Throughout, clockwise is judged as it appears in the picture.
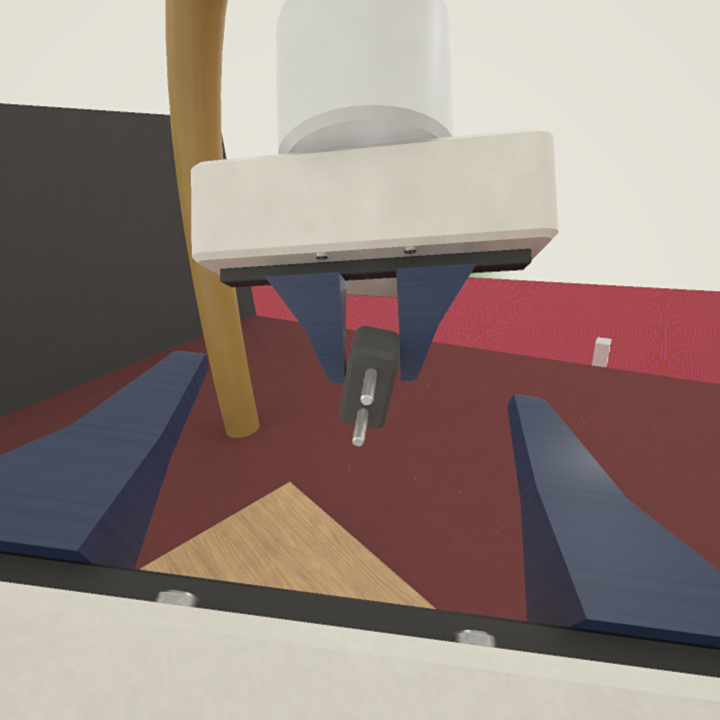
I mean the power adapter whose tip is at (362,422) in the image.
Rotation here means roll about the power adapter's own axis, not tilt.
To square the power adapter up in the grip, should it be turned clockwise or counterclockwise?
Counterclockwise
